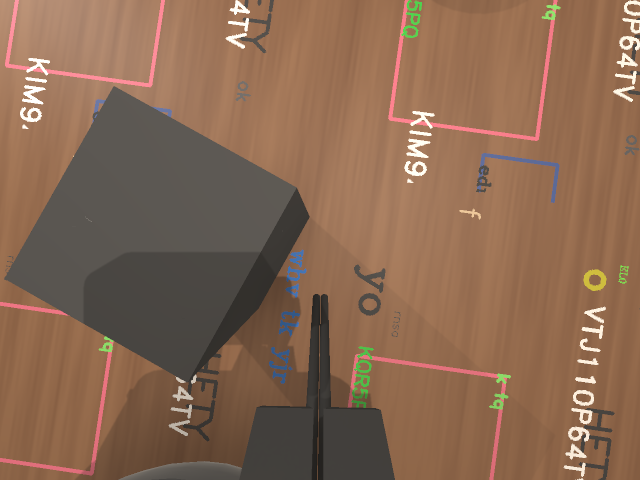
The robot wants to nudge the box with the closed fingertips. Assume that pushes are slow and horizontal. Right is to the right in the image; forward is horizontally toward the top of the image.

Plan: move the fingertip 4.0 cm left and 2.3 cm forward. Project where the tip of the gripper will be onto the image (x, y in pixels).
(226, 251)

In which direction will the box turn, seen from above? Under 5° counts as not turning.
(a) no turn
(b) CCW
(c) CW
a

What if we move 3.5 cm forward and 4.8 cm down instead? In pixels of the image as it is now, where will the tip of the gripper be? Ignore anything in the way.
(320, 229)

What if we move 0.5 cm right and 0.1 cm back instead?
(332, 308)

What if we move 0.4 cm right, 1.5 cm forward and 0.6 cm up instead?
(329, 272)

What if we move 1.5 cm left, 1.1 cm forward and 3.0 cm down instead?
(294, 272)
